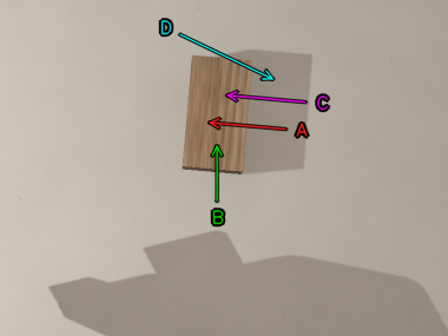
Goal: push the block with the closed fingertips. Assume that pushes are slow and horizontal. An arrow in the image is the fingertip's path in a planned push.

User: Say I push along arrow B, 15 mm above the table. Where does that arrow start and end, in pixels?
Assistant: From (217, 201) to (217, 146)

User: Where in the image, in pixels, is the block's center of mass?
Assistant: (216, 115)

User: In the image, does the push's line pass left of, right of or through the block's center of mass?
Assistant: Through it

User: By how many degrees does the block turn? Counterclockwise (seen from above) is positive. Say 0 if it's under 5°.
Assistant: 0
